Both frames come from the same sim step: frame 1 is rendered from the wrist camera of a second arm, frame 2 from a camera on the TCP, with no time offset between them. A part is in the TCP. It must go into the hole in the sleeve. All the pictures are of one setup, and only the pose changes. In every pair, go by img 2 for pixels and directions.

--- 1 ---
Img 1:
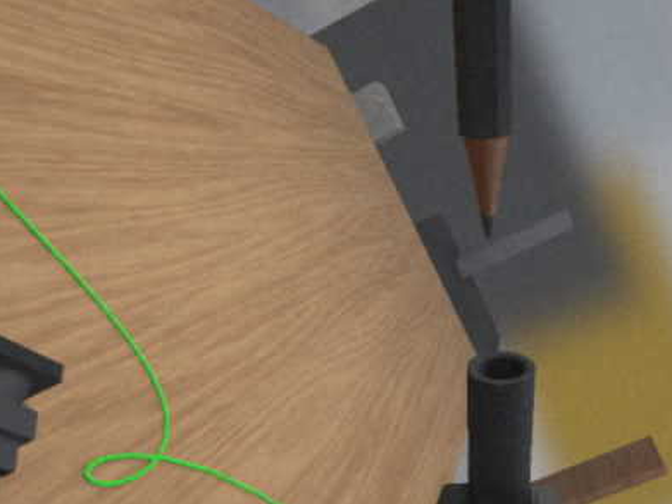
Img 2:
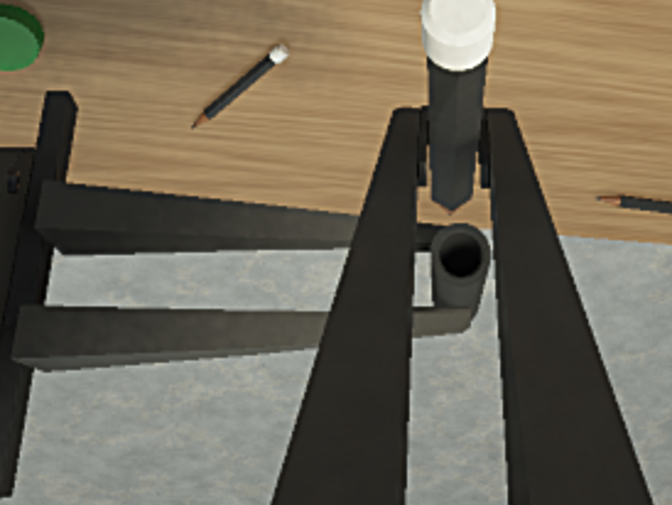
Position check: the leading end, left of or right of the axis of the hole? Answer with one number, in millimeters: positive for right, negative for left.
-3
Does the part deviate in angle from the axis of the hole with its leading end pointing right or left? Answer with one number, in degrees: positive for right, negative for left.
0
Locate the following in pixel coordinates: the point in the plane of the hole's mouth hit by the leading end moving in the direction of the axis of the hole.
(448, 241)

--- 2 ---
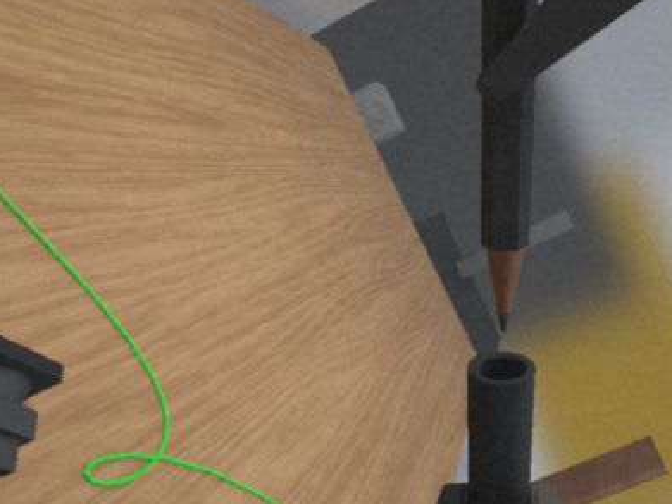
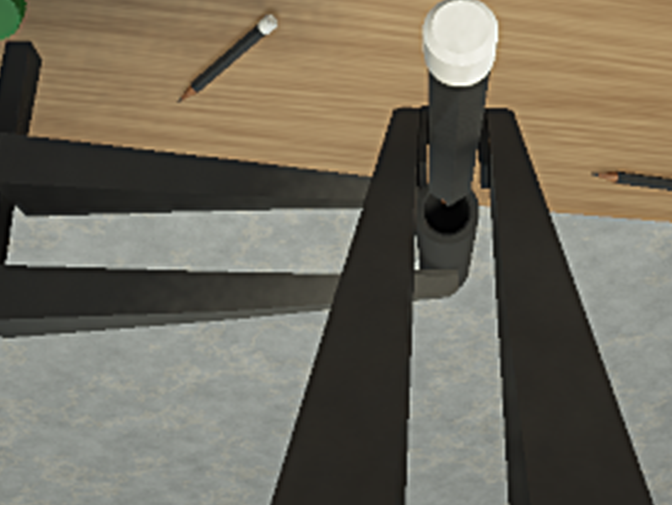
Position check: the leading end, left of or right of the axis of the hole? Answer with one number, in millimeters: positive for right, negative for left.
0
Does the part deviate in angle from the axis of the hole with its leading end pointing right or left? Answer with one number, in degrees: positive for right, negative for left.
0
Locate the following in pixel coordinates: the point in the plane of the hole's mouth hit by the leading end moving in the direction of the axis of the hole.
(447, 211)

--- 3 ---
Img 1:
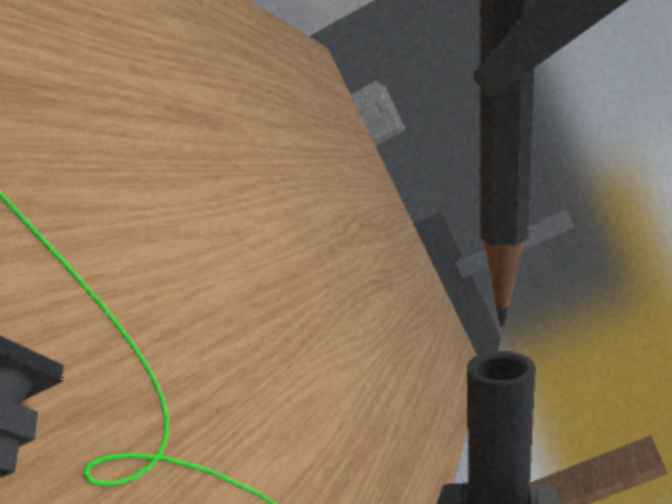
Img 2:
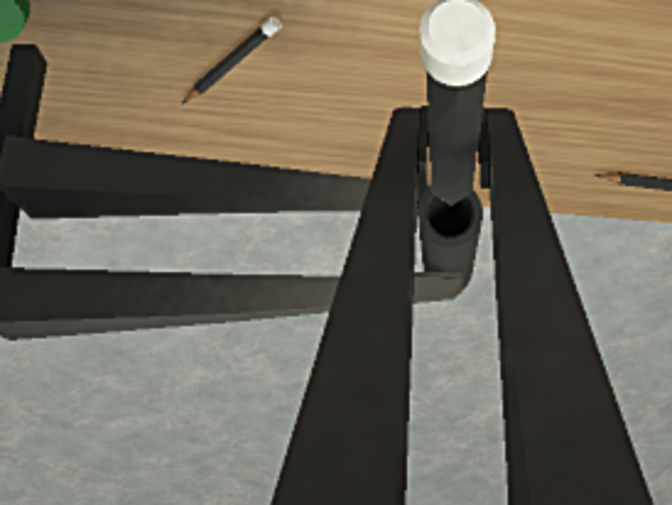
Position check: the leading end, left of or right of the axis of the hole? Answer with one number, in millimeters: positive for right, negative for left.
0
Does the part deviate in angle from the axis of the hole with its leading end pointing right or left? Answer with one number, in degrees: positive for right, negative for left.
0
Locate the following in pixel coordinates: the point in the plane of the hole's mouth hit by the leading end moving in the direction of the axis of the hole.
(450, 212)

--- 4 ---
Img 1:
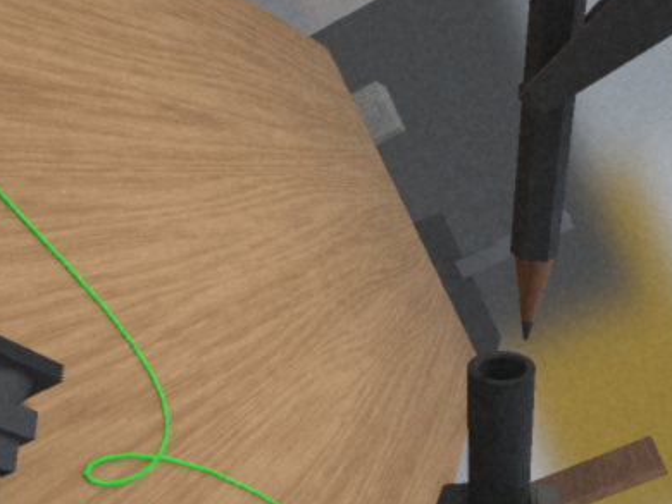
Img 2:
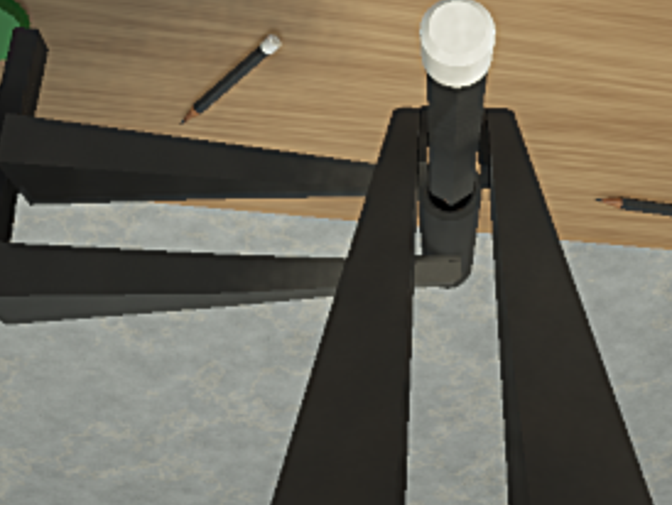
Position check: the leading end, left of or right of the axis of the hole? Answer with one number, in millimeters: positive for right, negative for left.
0
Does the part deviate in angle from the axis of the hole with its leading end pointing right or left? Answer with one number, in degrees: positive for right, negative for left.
0
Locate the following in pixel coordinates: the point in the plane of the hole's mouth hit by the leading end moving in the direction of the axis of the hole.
(450, 210)

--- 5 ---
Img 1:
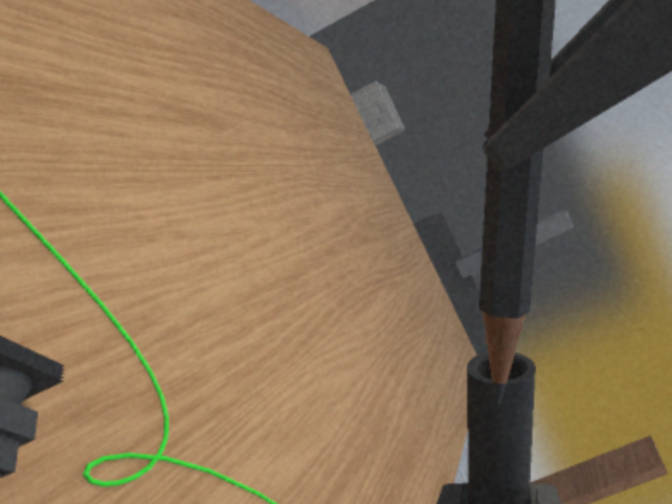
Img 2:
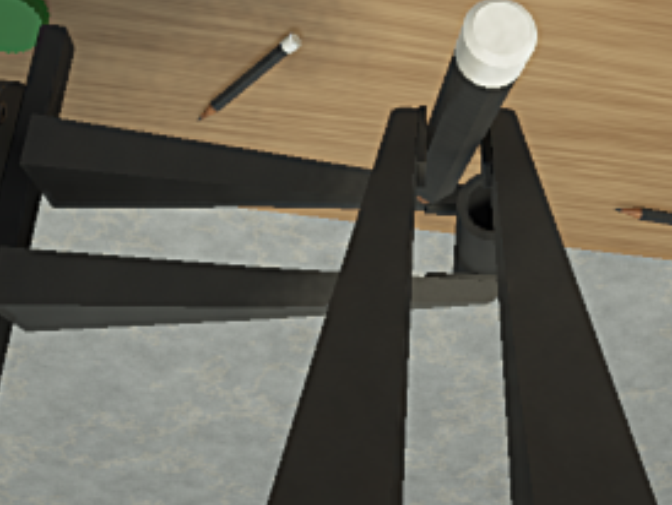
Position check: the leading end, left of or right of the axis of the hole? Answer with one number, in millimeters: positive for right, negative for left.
-13
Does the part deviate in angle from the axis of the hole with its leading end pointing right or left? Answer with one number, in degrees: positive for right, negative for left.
-7
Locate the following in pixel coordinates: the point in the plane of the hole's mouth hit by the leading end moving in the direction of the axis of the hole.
(422, 201)
